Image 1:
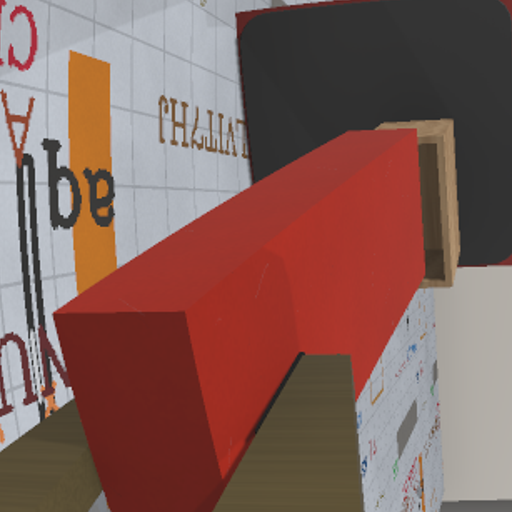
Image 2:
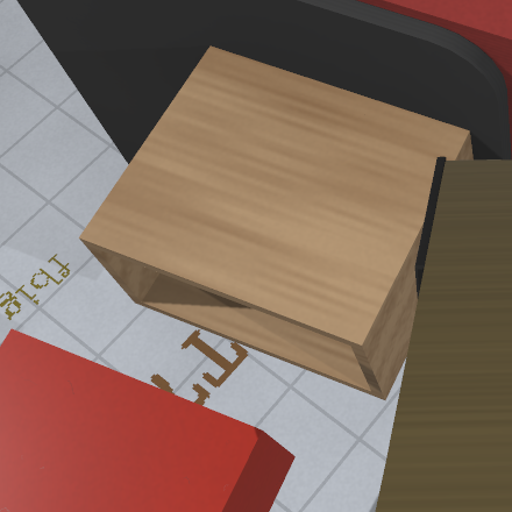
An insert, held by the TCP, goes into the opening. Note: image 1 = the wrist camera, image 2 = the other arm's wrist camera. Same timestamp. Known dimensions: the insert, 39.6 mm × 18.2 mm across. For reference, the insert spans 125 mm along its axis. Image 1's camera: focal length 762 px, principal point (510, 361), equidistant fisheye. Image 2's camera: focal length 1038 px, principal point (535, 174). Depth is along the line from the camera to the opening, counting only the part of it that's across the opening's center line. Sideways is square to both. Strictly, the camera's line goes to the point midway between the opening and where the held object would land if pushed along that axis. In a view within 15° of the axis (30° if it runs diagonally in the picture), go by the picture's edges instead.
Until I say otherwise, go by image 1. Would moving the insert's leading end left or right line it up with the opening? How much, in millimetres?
Right, 6 mm
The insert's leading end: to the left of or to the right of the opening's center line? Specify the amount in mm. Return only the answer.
Left, 6 mm
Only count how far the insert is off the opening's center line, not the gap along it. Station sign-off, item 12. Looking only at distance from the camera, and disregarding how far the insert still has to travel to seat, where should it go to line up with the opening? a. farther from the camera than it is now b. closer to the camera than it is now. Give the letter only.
a
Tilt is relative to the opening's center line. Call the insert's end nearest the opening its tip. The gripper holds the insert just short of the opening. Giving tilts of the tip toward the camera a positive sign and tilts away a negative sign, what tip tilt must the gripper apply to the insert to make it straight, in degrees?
-3°
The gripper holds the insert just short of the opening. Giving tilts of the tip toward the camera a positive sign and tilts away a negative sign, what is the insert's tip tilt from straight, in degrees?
+3°
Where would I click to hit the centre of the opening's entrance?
(407, 215)
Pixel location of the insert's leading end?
(387, 203)
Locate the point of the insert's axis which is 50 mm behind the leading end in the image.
(331, 263)
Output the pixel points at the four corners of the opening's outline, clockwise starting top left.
(369, 147), (436, 143), (445, 280), (381, 283)
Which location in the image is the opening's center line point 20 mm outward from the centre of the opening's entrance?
(397, 234)
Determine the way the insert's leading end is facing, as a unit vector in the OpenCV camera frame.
[0.08, -0.43, 0.90]
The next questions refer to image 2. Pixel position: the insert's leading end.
(157, 394)
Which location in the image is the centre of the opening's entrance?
(237, 322)
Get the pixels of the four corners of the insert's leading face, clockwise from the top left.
(11, 328), (262, 430), (295, 456), (68, 364)
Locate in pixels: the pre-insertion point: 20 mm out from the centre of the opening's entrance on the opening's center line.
(164, 449)
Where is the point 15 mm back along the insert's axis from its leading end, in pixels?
(102, 495)
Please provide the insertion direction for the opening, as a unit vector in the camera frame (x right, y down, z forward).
[0.37, -0.80, 0.47]
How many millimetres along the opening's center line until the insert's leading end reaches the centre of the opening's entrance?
13 mm
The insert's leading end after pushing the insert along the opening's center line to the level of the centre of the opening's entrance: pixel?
(204, 315)
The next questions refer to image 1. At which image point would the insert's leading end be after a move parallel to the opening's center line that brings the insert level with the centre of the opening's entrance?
(394, 192)
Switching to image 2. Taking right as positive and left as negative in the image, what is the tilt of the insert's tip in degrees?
-2°
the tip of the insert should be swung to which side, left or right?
right
